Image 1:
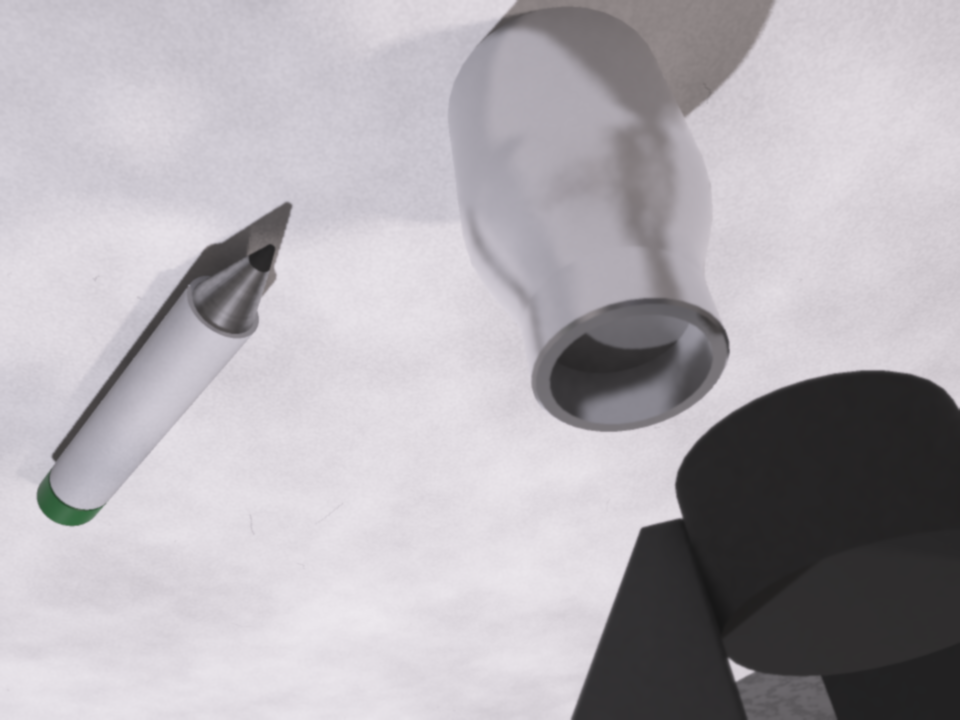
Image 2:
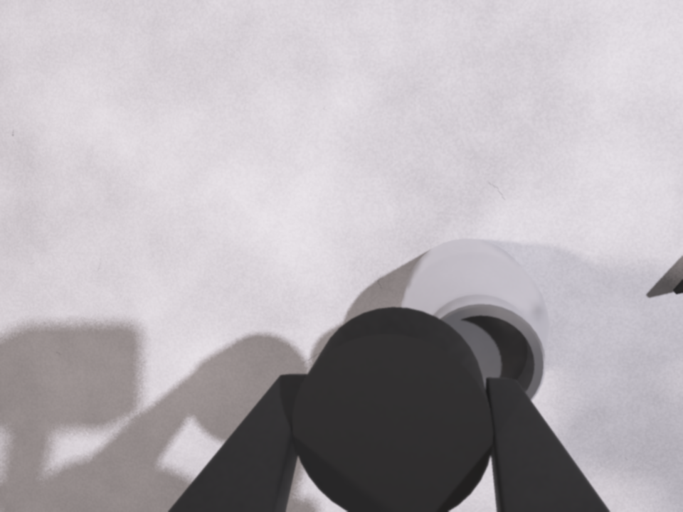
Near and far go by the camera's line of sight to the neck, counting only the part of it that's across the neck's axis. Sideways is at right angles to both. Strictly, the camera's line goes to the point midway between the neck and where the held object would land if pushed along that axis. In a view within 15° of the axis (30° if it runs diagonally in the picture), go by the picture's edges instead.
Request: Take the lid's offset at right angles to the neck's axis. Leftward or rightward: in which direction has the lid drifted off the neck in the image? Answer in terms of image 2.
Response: Leftward

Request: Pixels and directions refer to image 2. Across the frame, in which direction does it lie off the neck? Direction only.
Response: left

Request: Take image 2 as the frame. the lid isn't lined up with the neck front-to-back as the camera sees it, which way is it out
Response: forward, toward the camera
